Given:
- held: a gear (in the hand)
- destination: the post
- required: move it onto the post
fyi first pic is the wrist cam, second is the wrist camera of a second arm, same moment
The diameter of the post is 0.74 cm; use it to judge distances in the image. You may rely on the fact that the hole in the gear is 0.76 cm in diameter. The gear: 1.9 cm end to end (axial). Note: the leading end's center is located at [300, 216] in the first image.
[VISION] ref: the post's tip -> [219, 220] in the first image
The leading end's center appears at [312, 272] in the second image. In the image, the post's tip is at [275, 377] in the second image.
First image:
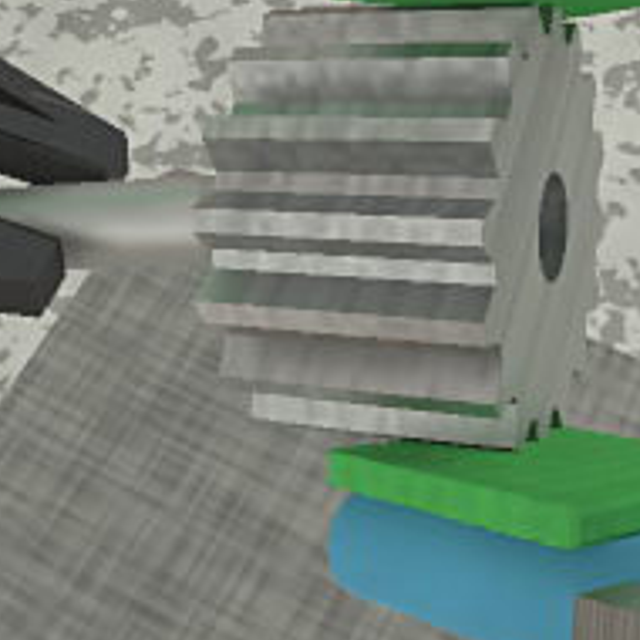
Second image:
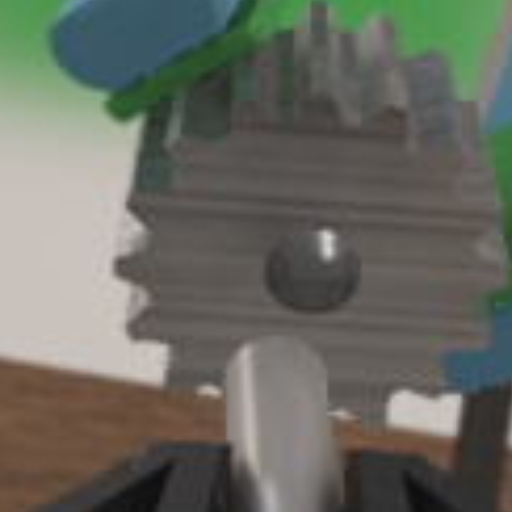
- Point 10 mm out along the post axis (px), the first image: [332, 215]
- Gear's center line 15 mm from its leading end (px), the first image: [493, 225]
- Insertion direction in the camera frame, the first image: [-0.85, 0.04, 0.53]
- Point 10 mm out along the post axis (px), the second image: [270, 302]
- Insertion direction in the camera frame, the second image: [0.10, 0.42, -0.90]
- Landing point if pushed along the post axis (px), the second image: [320, 341]
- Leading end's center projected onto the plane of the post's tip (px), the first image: [190, 221]
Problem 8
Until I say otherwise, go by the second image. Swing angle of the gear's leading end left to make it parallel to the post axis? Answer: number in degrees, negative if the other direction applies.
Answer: -3
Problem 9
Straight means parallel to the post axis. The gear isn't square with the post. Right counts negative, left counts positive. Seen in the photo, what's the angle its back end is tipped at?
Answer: -3°
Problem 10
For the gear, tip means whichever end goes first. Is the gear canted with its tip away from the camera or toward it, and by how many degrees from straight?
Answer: Tip toward the camera, 3°
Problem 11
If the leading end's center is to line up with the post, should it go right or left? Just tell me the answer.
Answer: Left
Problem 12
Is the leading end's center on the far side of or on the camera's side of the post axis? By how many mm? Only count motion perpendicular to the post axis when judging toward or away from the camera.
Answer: Camera's side, 2.8 mm
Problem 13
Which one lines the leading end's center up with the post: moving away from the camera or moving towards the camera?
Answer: Away
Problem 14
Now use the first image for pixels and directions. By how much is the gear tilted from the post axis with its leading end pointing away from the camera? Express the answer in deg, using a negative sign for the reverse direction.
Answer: 0
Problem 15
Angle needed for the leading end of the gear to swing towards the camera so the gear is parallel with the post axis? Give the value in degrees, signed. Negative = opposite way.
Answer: 0
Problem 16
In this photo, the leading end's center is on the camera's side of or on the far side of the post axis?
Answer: Camera's side
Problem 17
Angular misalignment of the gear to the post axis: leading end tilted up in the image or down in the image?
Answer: Up
